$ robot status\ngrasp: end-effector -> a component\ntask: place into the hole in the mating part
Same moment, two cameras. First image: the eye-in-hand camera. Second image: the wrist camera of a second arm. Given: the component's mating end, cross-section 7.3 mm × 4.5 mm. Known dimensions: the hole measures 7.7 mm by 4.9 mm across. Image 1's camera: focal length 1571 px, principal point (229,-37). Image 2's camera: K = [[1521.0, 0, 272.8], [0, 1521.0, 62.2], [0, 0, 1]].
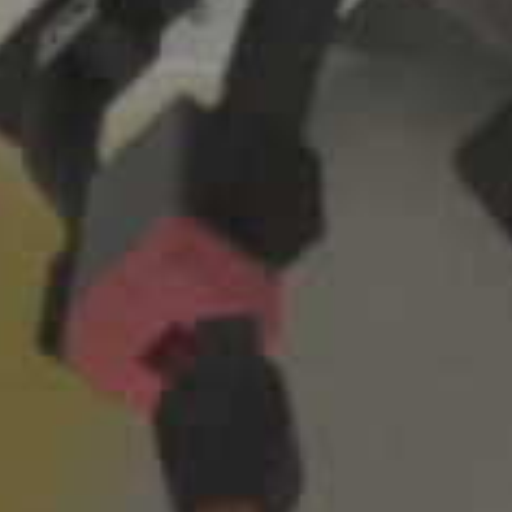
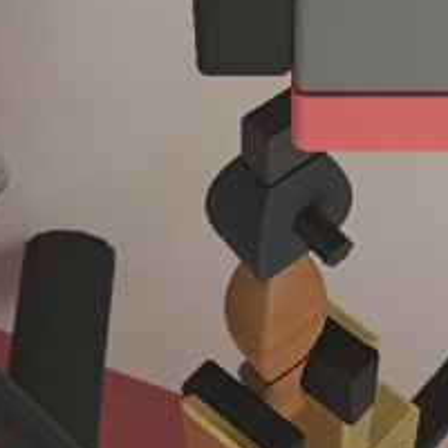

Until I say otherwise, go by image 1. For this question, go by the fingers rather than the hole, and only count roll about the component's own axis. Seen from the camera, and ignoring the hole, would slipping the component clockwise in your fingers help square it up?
Yes
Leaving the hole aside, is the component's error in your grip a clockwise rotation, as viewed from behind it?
No
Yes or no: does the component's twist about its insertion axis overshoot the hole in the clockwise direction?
Yes
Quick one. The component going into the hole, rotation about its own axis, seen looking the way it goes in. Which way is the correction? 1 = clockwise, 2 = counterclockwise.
2
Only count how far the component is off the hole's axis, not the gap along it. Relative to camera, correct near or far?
Far
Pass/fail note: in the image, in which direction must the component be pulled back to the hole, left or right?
Left
